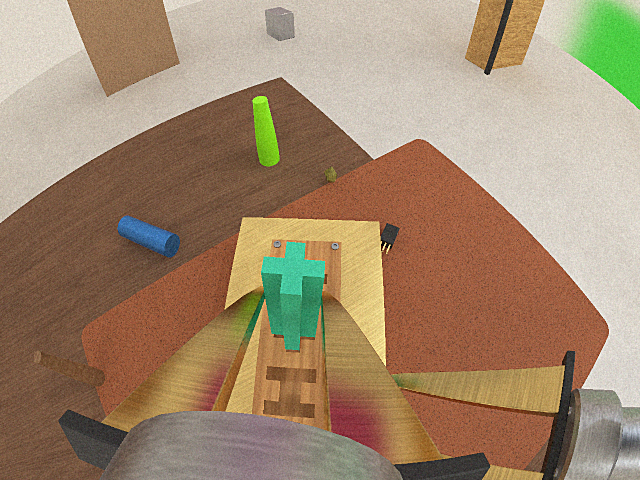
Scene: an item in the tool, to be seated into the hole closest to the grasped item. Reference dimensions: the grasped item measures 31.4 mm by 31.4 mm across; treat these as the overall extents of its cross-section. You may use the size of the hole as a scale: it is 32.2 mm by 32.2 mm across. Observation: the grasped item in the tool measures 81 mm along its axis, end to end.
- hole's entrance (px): [294, 332]
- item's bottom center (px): [293, 329]
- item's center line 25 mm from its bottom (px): [293, 314]
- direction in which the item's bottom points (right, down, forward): [-0.07, 0.63, 0.77]

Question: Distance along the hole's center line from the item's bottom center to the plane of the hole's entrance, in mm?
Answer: Hard to tell at this size: probably 10 to 35 mm. A closer look would help.
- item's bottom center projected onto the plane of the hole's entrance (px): [295, 335]

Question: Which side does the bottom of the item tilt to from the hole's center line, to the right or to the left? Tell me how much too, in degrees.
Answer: 6° left

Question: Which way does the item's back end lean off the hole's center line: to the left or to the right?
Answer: right

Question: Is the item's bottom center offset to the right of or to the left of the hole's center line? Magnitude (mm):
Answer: 0.3 mm right

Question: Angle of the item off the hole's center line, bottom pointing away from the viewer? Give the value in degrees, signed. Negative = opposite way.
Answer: -6

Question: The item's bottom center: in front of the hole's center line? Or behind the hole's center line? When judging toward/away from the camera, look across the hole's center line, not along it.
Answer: in front
